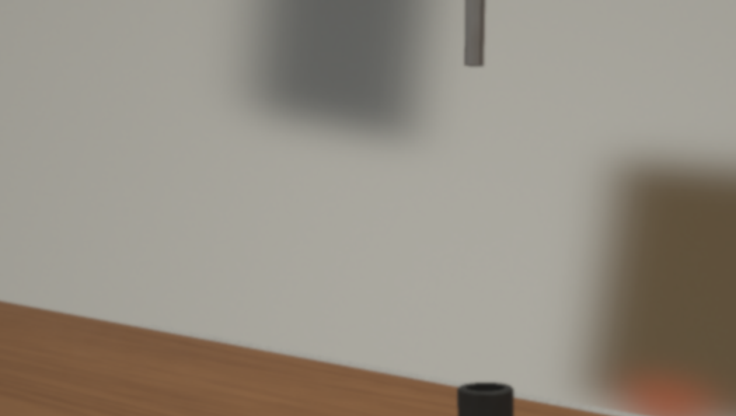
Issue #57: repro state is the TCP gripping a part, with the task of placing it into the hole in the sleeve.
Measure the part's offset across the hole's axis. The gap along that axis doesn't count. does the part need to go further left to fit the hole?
no
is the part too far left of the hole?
yes
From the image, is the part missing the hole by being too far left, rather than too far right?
Yes
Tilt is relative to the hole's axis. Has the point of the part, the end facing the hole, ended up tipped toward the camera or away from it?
Away from it
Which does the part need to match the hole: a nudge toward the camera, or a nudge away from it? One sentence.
It needs a nudge away from the camera.
